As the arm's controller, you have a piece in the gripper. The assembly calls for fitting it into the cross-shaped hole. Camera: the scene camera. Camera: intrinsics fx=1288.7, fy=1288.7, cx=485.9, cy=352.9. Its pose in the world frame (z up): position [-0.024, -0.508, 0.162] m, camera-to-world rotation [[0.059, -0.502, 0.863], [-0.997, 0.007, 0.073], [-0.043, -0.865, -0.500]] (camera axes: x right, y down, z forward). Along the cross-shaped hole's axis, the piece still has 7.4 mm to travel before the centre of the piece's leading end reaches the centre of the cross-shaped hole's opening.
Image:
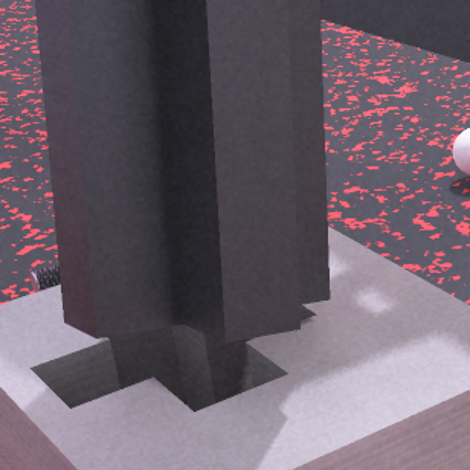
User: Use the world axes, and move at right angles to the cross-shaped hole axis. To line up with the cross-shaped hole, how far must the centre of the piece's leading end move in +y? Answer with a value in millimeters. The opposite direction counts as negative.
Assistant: 6

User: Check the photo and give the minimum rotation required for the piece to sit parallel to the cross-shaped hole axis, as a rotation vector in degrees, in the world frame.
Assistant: [-2, -15, 0]

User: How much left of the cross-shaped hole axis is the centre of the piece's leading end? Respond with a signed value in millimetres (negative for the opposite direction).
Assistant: -5

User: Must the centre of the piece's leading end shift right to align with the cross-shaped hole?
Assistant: No

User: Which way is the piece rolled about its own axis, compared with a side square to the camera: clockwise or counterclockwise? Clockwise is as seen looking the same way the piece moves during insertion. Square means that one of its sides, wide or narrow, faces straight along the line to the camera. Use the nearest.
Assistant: Counterclockwise

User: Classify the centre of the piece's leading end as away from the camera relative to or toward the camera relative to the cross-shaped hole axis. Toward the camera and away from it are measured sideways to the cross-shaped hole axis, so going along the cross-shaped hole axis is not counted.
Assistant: Toward

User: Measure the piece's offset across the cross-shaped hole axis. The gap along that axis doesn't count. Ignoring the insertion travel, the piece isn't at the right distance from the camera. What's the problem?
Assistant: It's too close to the camera.

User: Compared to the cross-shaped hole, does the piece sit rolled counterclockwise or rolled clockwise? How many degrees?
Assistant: 0°

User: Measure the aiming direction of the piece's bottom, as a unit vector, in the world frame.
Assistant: [-0.25, 0.03, -0.97]

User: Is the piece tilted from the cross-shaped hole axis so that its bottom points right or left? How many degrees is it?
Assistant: Left, 6°

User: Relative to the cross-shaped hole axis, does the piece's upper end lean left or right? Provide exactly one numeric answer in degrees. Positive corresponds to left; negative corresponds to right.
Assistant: -6

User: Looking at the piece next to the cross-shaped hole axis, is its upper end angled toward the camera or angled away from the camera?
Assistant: Away

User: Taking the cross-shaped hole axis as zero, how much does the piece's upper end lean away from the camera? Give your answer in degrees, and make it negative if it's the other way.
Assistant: 13
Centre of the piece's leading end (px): [201, 310]
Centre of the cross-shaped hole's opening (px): [177, 340]
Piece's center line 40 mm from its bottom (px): [185, 46]
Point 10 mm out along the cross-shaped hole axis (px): [166, 285]
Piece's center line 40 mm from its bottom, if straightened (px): [158, 58]
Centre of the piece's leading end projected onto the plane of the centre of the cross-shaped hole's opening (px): [209, 351]
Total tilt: 15°
